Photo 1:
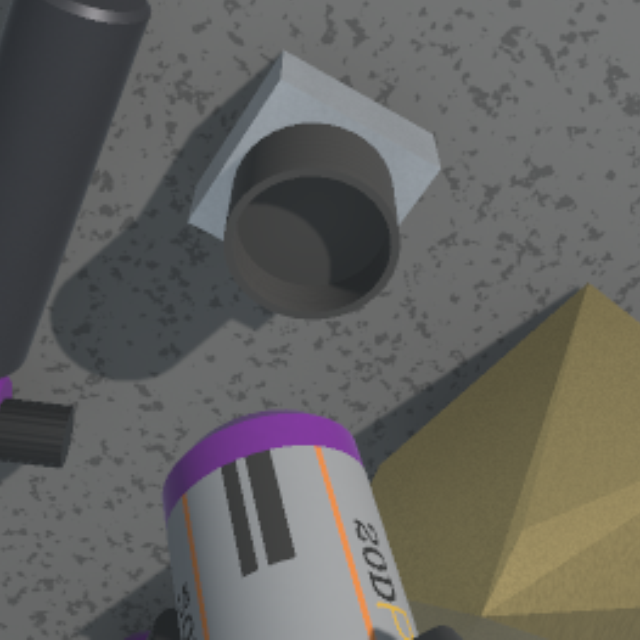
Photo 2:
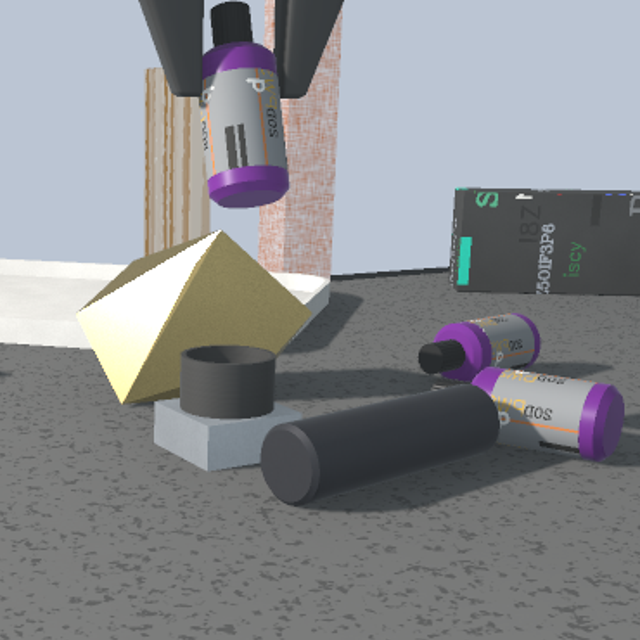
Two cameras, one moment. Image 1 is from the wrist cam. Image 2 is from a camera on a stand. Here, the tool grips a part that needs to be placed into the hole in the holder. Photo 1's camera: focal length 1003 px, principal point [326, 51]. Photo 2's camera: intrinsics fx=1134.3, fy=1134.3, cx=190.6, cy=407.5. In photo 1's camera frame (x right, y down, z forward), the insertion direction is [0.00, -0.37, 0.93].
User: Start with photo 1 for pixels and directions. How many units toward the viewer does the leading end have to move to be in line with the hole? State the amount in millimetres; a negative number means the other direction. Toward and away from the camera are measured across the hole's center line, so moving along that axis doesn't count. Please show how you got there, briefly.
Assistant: Photo 1: leading end at [258, 460], hole at [311, 246]
Photo 2: leading end at [250, 199], hole at [228, 354]
Let g be the gap along the axis, d the offset away from photo 1's camera, and s the offset to the right in photo 1
s ≈ -5.2 mm
In photo 1 it looks 22.1 mm out along the axis: 0.54 g + 0.84 d + 0.03 s = 22.1
In photo 2 it looks 39.2 mm out along the axis: 0.98 g + 0.18 d + 0.1 s = 39.2
Solving: g = 40.4 mm, d = 0.5 mm
So: 0.5

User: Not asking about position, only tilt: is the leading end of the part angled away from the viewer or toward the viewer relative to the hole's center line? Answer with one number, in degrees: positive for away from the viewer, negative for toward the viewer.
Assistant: -13

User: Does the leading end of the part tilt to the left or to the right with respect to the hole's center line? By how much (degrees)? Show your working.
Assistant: Leading end at [258, 460]
10 mm back along its center line: [279, 551]
If it were straight, that would be at [251, 538]
The difference has a component of 27.9 px to the right
At about 10.4 px/mm, that's 27.9 / 10.4 = 2.7 mm
Its rear end leans asin(2.7 / 10) = 16° that way, so its leading end points to the left
So: 16 degrees left
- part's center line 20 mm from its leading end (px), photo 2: [241, 122]
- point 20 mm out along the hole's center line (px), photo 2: [229, 278]
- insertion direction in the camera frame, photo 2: [-0.01, 0.97, 0.25]
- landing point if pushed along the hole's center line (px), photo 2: [246, 356]
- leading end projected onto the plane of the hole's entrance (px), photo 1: [275, 247]

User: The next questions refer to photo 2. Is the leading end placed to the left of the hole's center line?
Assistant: no
